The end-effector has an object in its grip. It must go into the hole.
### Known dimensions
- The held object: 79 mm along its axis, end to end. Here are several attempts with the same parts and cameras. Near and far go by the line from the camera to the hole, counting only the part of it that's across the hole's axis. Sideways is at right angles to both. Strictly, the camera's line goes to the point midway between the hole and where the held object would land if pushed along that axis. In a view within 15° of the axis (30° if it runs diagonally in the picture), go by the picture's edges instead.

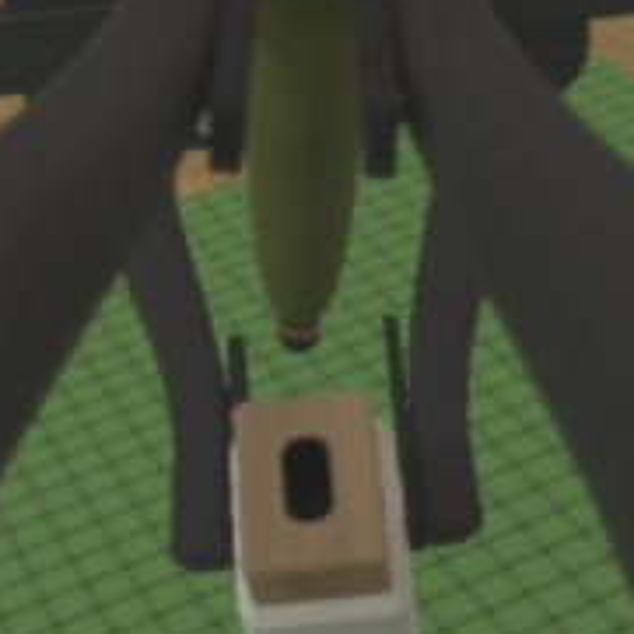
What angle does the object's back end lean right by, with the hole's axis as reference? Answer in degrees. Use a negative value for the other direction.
+7

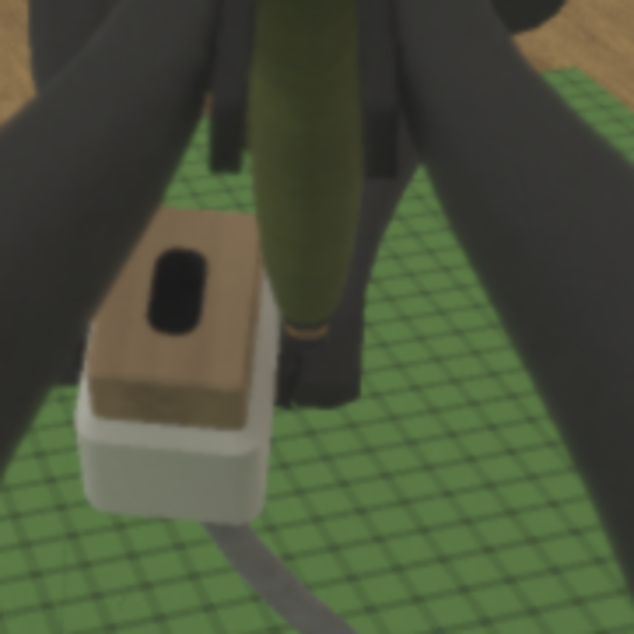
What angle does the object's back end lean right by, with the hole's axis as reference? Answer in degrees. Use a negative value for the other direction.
-1

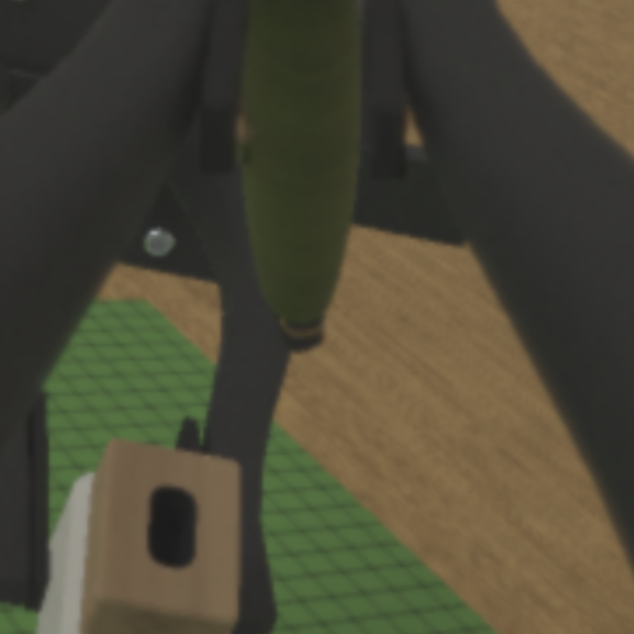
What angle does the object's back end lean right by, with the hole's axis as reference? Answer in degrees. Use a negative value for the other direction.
-13

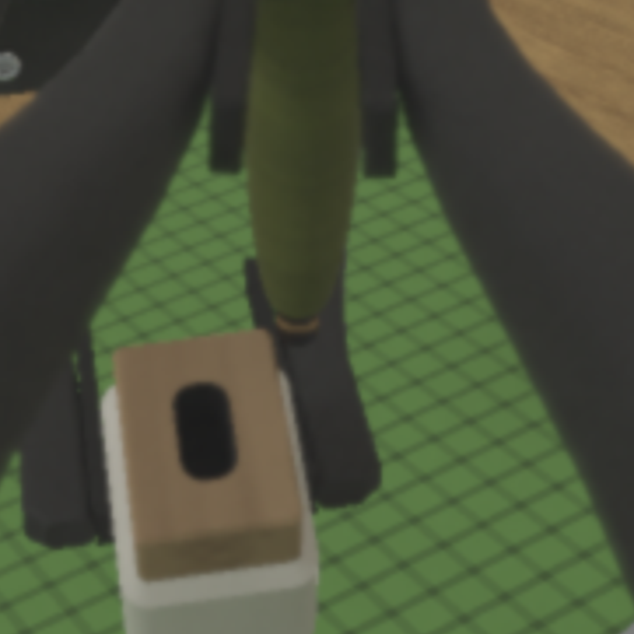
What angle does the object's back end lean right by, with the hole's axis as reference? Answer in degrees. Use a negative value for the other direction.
0

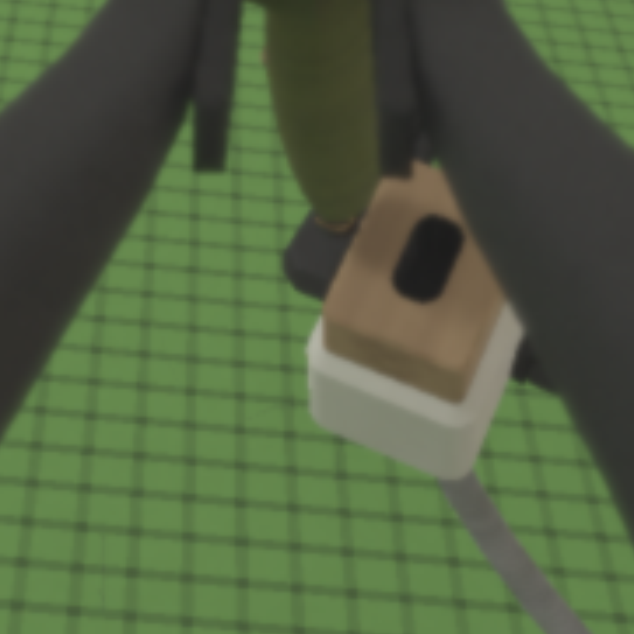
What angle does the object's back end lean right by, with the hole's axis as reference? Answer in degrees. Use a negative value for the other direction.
-2
